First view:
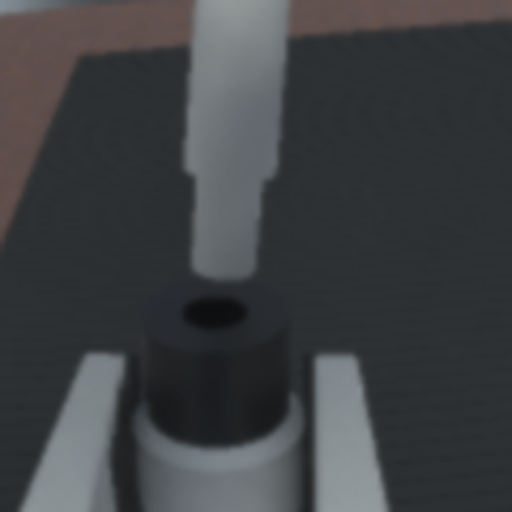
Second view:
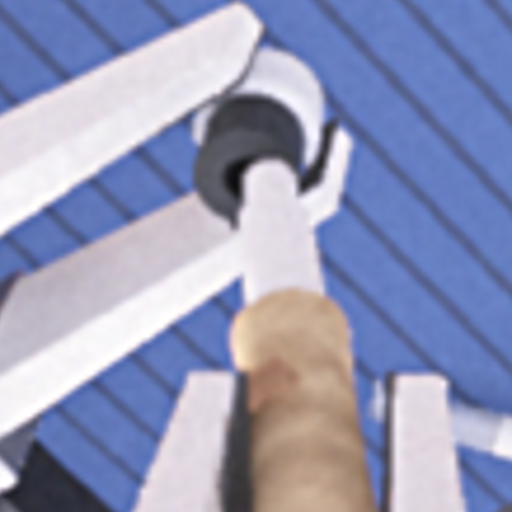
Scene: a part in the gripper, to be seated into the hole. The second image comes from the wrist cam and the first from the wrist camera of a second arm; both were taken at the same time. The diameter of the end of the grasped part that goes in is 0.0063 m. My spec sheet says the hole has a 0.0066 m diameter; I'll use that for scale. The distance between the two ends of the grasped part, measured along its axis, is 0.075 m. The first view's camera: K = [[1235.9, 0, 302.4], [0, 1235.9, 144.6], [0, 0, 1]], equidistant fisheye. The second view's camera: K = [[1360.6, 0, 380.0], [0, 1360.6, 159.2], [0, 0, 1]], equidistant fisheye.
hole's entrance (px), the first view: [214, 312]
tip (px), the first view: [223, 268]
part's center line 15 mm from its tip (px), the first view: [233, 123]
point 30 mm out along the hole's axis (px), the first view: [204, 19]
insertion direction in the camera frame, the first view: [0.00, 0.92, 0.39]
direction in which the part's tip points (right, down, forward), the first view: [-0.08, 0.96, 0.26]
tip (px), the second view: [269, 181]
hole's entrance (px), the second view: [246, 179]
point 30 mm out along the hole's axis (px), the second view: [218, 308]
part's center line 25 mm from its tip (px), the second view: [283, 286]
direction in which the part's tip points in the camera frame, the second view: [-0.14, -0.47, 0.87]
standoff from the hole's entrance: 2.9 mm
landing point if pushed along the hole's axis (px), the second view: [271, 170]
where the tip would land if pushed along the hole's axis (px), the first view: [224, 294]
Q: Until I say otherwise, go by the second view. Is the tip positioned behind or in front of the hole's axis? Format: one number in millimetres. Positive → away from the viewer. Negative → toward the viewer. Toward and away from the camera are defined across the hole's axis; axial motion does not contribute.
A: -2.1
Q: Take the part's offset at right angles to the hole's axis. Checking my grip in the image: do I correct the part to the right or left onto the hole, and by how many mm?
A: Left, 3.1 mm
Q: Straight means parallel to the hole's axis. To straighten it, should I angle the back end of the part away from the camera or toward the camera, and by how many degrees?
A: Away from the camera, 2.4 degrees
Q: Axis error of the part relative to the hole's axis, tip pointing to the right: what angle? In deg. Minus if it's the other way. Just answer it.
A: -8.8
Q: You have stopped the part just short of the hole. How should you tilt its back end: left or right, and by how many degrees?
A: Left, 8.8°
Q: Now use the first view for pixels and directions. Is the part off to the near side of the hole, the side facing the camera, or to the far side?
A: far
